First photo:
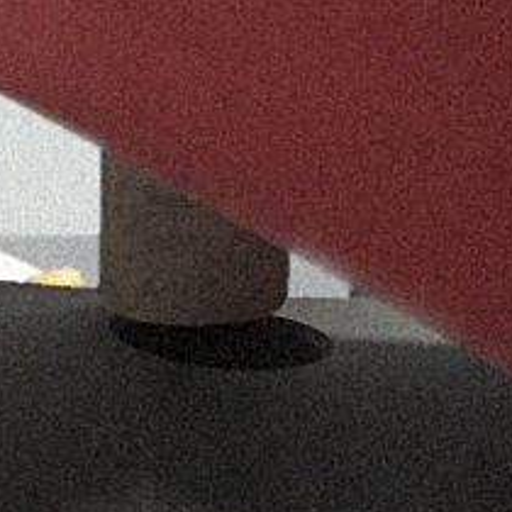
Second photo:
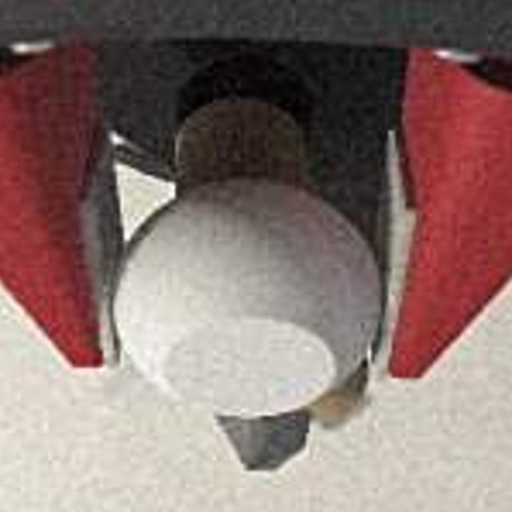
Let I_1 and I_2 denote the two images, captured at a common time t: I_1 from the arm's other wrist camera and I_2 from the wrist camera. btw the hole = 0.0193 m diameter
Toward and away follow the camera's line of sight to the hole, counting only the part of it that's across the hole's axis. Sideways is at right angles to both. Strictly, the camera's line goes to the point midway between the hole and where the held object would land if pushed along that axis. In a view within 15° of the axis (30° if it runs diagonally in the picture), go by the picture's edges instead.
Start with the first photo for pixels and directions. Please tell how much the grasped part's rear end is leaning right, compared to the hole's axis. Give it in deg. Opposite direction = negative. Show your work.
Leading end at (192, 302)
10 mm back along its center line: (195, 199)
If it were straight, that would be at (204, 200)
The difference has a component of 8.8 px left
At about 10.15 px/mm, that's 8.8 / 10.15 = 0.9 mm
Its rear end leans asin(0.9 / 10) = 5° that way, so its leading end points right
Answer: -5

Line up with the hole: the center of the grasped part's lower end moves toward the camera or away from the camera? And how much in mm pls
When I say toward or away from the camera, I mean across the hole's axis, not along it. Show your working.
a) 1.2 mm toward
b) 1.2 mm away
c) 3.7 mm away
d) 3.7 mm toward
The first photo: leading end at (192, 302), hole at (221, 333)
The second photo: leading end at (239, 143), hole at (248, 111)
Let g be the gap along the axis, d the offset away from the first photo's camera, and s the offset to the right in the first photo
s ≈ -3.2 mm
In the first photo it looks 2.7 mm out along the axis: 0.97 g + 0.26 d + 0.01 s = 2.7
In the second photo it looks -1.2 mm across the axis (right is positive): -0.82 d - 0.57 s = -1.2
Solving: g = 1.8 mm, d = 3.7 mm
Answer: d

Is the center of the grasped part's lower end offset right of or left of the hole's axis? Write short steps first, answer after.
Leading end at (192, 302), hole at (221, 333)
Gap along the axis ≈ 1.8 mm
Pushed straight in, it lands at (190, 320)
Its miss has a component of 33.2 px left
Scale that way ≈ 10.29 px/mm
Offset = 33.2 / 10.29 = 3.2 mm
Answer: Left

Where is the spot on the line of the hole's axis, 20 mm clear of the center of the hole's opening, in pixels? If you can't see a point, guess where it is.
(244, 113)

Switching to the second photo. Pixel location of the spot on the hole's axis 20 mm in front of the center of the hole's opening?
(246, 194)

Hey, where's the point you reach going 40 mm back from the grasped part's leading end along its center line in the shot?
(248, 350)

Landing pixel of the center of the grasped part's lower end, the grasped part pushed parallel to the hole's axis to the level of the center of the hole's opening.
(240, 136)

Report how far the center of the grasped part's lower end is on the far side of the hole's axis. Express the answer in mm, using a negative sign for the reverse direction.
+4.8

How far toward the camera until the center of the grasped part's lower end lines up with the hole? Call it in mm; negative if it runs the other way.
+4.8
